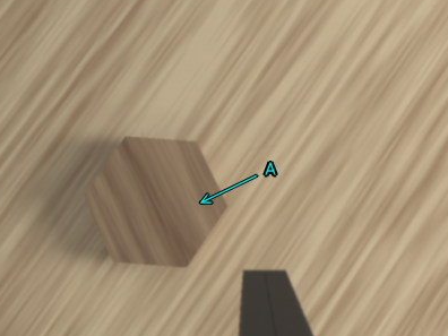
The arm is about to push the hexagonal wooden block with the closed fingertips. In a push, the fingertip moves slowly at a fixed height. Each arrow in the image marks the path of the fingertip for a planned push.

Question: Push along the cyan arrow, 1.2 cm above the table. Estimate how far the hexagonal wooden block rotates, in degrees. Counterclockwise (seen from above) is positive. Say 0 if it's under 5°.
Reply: -13
